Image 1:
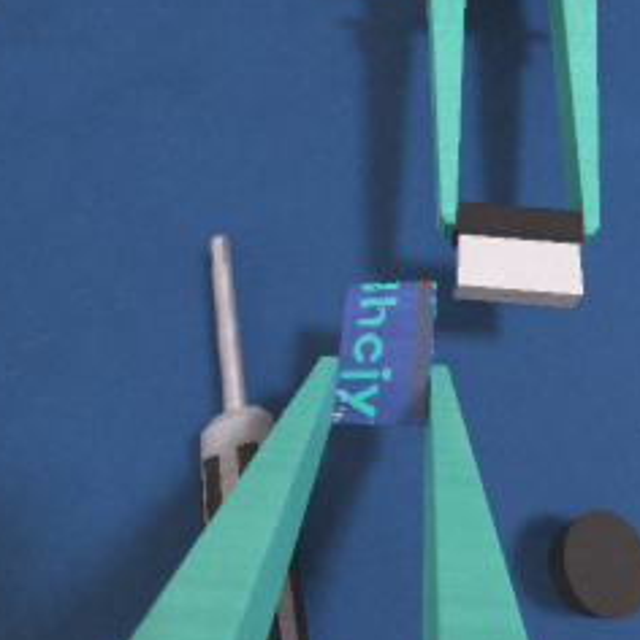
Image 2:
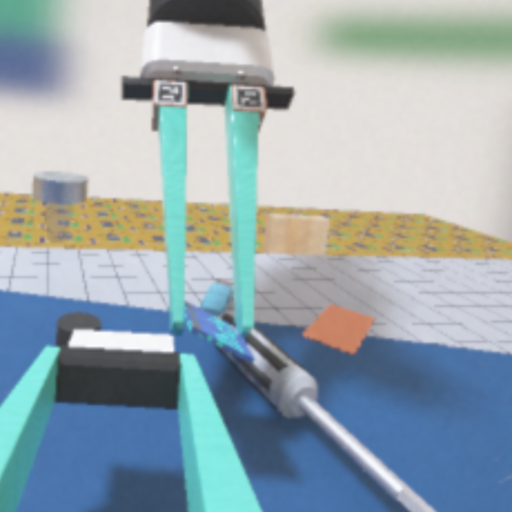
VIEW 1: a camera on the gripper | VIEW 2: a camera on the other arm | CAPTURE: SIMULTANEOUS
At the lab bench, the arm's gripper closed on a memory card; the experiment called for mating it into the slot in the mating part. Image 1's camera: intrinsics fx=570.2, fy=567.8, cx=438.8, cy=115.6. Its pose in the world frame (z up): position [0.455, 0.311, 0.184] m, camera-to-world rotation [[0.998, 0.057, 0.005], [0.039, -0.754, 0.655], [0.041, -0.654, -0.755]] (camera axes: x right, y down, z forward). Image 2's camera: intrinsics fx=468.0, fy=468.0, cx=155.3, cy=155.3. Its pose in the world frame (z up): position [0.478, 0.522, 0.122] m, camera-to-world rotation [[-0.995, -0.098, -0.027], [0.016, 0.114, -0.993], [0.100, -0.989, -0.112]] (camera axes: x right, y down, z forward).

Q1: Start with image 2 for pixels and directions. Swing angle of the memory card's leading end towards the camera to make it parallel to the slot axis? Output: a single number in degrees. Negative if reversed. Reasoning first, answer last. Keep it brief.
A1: Leading end at (222, 344)
30 mm back along its center line: (209, 317)
If it were straight, that would be at (210, 311)
The difference has a component of 5.5 px further from the camera
At about 2.48 px/mm, that's 5.5 / 2.48 = 2.2 mm
Its tail end leans asin(2.2 / 30) = 4° that way, so its leading end points nearer to the camera
=> -4
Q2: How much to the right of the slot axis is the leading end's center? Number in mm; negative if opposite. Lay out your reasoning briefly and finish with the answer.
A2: Leading end at (222, 344), slot at (122, 348)
Gap along the axis ≈ 0.5 mm
Pushed straight in, it lands at (222, 345)
Its miss has a component of 99.7 px to the right
Scale that way ≈ 3.0 px/mm
Offset = 99.7 / 3.0 = 33.2 mm
=> 33.2
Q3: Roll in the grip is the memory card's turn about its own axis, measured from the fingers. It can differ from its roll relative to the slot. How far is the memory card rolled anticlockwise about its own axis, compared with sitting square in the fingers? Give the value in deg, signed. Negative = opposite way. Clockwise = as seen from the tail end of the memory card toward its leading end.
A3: 24
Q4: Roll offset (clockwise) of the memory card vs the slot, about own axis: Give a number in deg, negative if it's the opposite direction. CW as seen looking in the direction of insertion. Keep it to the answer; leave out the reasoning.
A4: -25
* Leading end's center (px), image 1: (391, 284)
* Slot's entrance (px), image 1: (517, 296)
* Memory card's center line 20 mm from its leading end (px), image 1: (383, 367)
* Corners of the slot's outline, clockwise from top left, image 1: (471, 290), (564, 298), (562, 301), (470, 294)
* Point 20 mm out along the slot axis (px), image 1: (519, 377)
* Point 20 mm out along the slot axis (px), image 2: (125, 324)
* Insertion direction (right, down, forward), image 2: [0.01, 0.03, -1.00]
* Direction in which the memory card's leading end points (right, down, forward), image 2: [0.03, -0.04, -1.00]
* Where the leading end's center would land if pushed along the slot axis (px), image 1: (391, 282)
